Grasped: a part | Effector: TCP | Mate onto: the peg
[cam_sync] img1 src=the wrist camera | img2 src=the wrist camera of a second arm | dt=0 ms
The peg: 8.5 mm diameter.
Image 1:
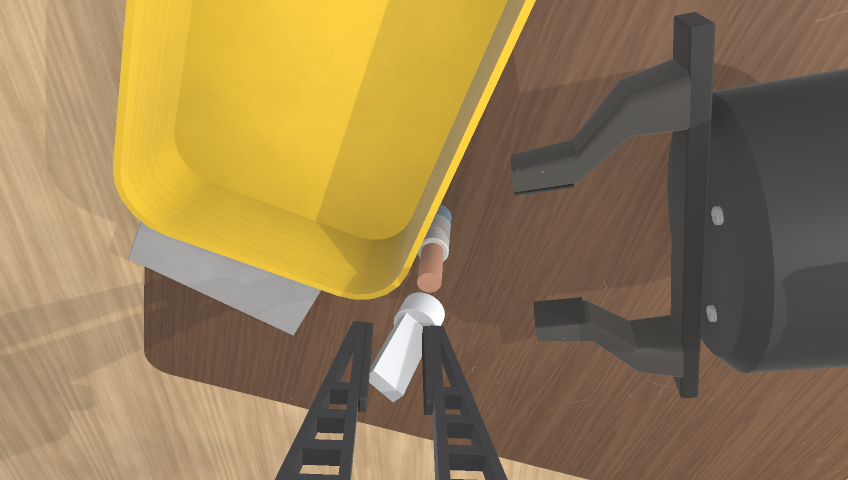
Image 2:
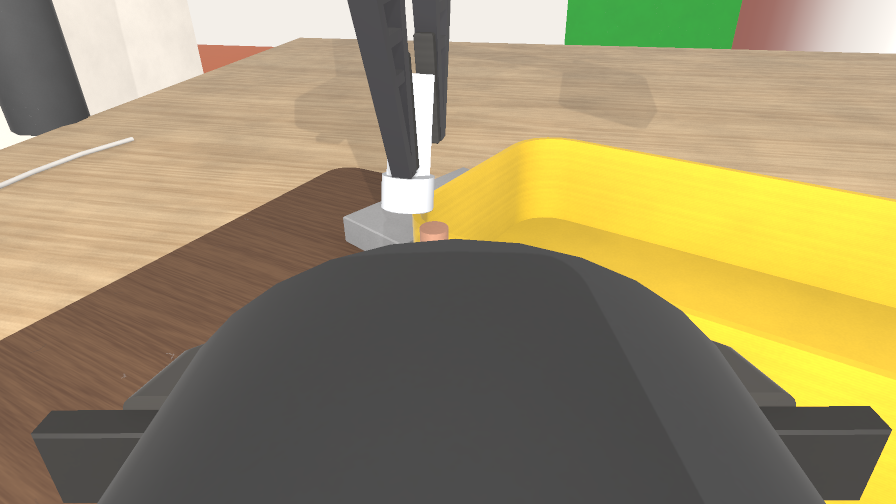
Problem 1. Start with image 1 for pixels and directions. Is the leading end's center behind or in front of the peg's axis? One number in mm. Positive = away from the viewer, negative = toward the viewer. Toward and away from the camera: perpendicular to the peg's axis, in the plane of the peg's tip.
+8.5
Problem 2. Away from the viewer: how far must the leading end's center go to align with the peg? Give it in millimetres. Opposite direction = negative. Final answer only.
-8.5
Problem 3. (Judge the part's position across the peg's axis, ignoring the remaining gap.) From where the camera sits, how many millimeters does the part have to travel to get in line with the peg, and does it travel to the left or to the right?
0.7 mm, to the right
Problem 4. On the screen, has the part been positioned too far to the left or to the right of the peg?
It has been positioned too far to the left.
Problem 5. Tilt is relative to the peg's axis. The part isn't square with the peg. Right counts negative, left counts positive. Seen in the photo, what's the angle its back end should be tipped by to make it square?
-14°
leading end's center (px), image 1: [424, 310]
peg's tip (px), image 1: [429, 282]
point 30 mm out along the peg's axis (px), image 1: [422, 341]
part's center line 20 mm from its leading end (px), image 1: [404, 346]
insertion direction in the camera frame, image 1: [0.07, -0.52, 0.85]
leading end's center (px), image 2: [407, 208]
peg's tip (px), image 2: [434, 227]
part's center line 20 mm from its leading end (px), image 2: [409, 139]
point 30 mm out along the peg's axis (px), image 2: [431, 128]
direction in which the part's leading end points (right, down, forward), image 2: [-0.06, 0.96, 0.28]
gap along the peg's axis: 4.8 mm
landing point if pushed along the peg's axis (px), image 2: [408, 222]
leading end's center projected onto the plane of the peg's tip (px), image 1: [425, 301]
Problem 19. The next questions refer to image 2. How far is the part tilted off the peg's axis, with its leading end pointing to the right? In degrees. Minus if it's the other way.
-5
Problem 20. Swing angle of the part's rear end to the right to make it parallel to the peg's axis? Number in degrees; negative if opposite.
-5
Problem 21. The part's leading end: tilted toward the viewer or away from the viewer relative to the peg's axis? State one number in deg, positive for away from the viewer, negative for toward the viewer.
-13
